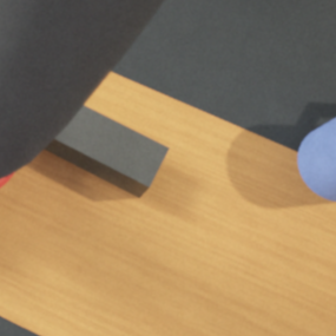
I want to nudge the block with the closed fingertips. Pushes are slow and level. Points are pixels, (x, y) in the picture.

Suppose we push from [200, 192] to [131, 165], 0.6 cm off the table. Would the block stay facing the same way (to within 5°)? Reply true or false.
true
